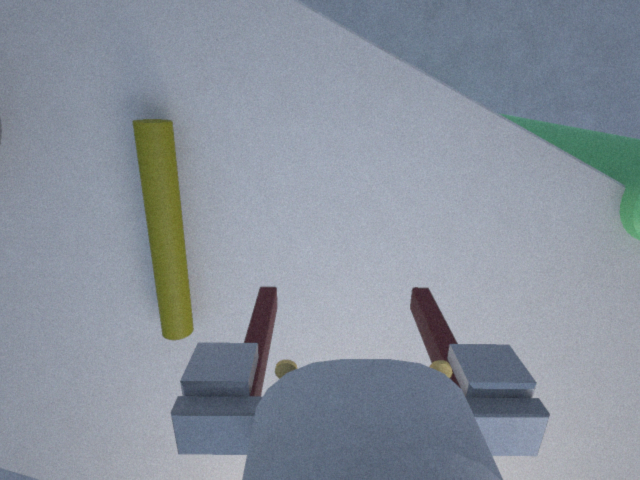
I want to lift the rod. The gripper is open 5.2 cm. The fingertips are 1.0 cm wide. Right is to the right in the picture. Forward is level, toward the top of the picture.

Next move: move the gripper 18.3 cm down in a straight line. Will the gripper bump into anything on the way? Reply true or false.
false
